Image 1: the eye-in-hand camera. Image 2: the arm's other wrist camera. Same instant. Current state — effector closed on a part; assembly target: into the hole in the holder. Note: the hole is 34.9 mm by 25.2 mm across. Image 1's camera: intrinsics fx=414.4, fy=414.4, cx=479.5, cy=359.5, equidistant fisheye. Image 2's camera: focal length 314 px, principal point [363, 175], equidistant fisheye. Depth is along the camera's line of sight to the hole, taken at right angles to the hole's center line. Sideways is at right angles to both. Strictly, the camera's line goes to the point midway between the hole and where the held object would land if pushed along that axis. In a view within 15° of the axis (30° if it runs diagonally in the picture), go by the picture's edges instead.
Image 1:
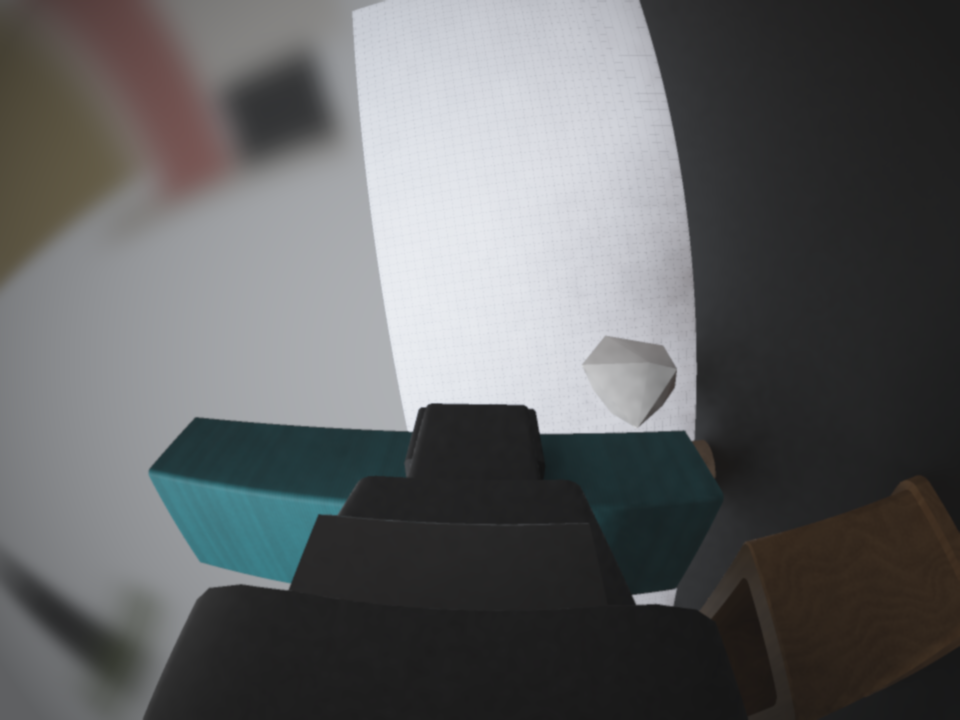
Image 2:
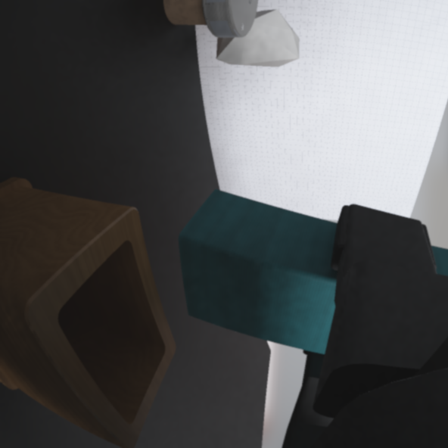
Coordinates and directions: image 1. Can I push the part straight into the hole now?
No. Tilt the part's tail end 10 degrees to the far side, pivoting on its tip. Turn it 8 degrees clockwise, as seen from its tail end. Move the part 36.1 mm toward the bottom of the picture and 11.6 mm to the near side. Then guide it straight in.

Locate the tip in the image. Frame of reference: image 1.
[681, 512]

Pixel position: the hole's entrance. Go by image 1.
[730, 662]

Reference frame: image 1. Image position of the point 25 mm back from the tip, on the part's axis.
[581, 520]

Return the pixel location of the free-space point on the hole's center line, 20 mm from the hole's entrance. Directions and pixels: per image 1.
[634, 682]

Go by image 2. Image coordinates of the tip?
[200, 254]

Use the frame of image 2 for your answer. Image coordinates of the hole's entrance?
[123, 338]

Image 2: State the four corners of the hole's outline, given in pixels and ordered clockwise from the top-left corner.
[129, 236], [166, 349], [131, 427], [54, 315]

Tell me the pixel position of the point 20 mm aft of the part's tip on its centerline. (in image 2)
[263, 274]

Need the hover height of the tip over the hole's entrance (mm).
3.7

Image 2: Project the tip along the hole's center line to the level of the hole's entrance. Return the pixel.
[189, 252]

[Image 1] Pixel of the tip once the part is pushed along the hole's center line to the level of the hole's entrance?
[695, 510]

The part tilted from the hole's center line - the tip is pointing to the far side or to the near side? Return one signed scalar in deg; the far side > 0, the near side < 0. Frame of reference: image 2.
-5

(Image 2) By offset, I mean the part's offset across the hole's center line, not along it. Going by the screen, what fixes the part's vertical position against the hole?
Bring it lower
